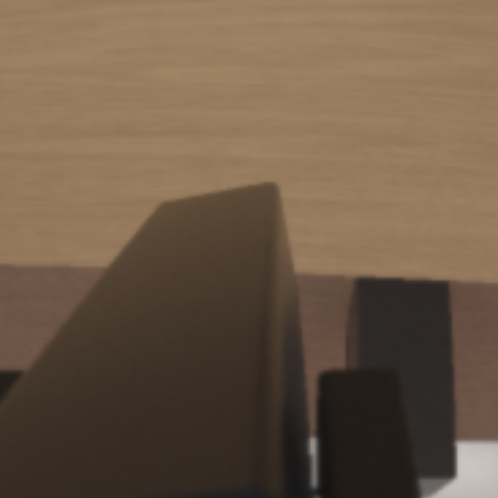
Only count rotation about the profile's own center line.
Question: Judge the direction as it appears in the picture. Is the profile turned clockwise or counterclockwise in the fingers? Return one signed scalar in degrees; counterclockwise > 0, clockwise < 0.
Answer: +10
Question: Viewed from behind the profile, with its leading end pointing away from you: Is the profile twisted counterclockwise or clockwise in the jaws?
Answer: counterclockwise
